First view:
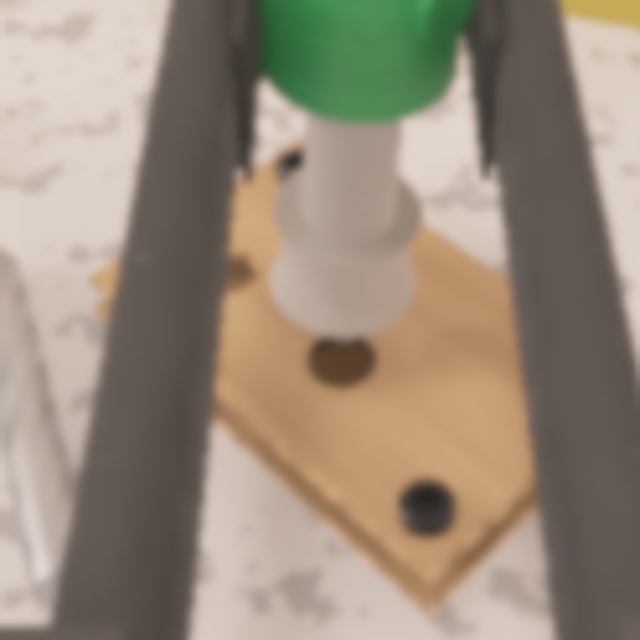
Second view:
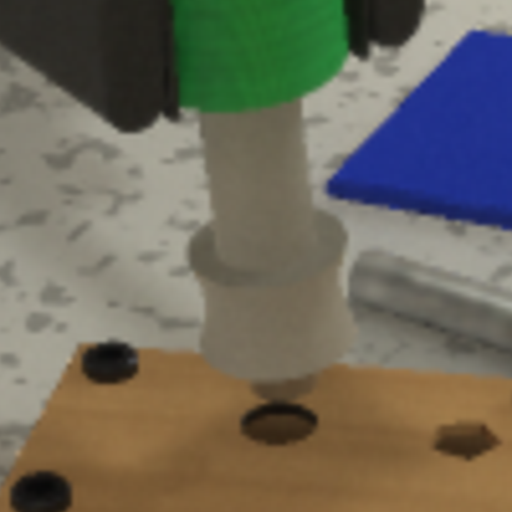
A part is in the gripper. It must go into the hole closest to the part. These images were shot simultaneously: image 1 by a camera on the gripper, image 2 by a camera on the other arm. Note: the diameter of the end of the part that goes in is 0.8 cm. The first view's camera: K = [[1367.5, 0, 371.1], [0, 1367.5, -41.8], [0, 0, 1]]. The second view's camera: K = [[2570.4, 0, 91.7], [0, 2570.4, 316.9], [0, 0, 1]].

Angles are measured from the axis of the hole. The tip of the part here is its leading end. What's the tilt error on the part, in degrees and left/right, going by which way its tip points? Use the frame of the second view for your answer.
3° right
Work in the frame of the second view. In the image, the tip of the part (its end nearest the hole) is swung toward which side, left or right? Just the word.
right
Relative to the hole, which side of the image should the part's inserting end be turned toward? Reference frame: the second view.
Left
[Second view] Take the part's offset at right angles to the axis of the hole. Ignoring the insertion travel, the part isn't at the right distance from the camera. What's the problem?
It's too close to the camera.
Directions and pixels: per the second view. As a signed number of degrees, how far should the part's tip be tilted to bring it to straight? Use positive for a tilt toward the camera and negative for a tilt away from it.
+2°
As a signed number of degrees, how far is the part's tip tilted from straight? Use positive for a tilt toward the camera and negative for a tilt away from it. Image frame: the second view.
-2°
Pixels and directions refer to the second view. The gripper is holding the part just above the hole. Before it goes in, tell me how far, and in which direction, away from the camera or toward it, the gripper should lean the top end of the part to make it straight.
2 degrees, away from the camera
